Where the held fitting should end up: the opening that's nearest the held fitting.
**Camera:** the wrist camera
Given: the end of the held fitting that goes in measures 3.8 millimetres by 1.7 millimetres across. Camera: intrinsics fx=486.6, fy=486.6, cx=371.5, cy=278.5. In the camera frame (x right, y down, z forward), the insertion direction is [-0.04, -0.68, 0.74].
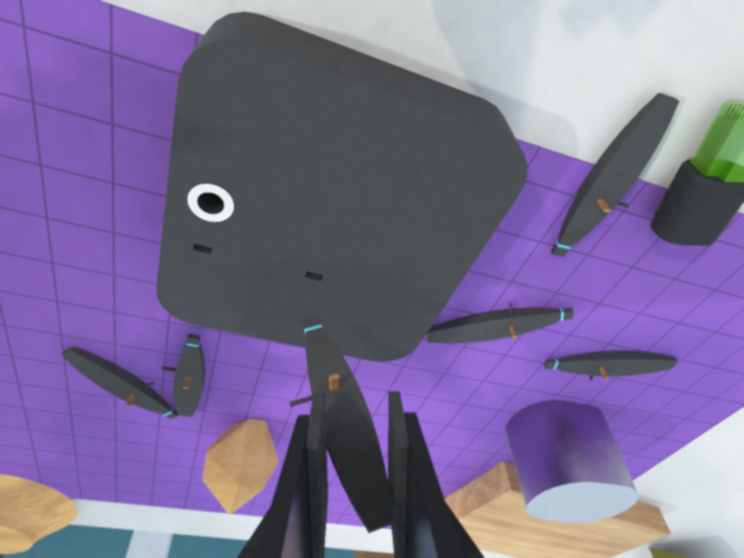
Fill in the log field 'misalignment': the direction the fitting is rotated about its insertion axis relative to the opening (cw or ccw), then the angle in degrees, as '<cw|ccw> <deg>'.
ccw 20
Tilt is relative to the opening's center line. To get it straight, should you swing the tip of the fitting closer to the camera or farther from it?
farther
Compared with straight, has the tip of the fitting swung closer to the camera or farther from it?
closer
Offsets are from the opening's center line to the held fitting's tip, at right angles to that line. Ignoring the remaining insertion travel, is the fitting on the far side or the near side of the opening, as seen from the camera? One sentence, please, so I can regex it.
It is on the far side.
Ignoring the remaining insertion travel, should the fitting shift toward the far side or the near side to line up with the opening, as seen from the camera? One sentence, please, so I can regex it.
It should shift toward the near side.
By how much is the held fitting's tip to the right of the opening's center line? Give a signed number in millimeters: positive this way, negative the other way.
-0.2
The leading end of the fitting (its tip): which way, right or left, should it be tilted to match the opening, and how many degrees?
Right, 19°
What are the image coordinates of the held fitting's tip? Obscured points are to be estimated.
(309, 318)
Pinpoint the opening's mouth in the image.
(313, 276)
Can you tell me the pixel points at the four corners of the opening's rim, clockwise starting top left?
(306, 271), (323, 275), (321, 281), (304, 277)
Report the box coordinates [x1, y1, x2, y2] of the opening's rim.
[304, 271, 323, 281]
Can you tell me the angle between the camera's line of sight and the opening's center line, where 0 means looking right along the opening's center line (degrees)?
42 degrees
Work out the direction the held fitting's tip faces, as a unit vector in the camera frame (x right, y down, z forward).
[-0.34, -0.72, 0.61]
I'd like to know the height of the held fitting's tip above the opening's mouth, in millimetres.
11.8 mm
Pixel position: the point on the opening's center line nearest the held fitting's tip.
(311, 311)
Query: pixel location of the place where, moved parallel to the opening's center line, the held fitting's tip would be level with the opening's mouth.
(312, 283)
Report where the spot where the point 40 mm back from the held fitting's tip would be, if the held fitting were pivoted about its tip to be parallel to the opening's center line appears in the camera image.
(295, 496)
